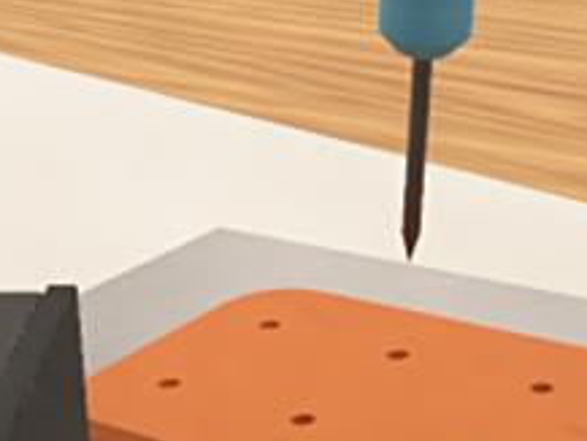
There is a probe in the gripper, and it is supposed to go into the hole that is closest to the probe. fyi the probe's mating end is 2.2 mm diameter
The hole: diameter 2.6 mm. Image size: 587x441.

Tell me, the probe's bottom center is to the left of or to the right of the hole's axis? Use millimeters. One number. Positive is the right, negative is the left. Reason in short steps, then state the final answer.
Bottom at (409, 261), hole at (398, 354)
Gap along the axis ≈ 13.6 mm
Pushed straight in, it lands at (413, 375)
Its miss has a component of 14.6 px to the right
Scale that way ≈ 8.85 px/mm
Offset = 14.6 / 8.85 = 1.6 mm
Final answer: 1.6
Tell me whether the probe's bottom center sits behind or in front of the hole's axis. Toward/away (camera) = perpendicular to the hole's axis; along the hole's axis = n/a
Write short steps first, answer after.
Bottom at (409, 261), hole at (398, 354)
Gap along the axis ≈ 13.6 mm
Pushed straight in, it lands at (413, 375)
Its miss has a component of 21.1 px toward the viewer
Scale that way ≈ 3.74 px/mm
Offset = 21.1 / 3.74 = 5.6 mm
Final answer: in front
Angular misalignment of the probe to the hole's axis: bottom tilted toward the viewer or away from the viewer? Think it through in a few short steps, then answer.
If it were straight, the probe would be seen about 69° from end-on
It's seen about 65° from end-on
Its tail end leans 69 - 65 = 4° toward the viewer, so its bottom points away from the viewer
Final answer: away
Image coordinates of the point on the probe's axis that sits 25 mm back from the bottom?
(424, 37)
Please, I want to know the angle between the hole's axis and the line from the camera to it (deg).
66°
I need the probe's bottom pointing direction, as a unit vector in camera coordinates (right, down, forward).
[-0.06, 0.91, 0.41]
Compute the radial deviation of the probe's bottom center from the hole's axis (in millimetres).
5.9 mm
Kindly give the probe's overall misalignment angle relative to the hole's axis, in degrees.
7°
